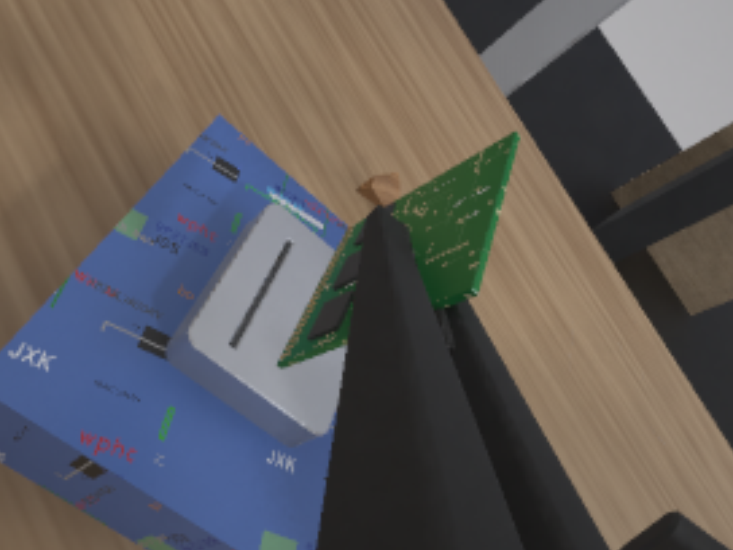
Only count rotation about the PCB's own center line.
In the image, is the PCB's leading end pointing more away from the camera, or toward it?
away
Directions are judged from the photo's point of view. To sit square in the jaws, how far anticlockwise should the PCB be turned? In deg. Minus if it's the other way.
0
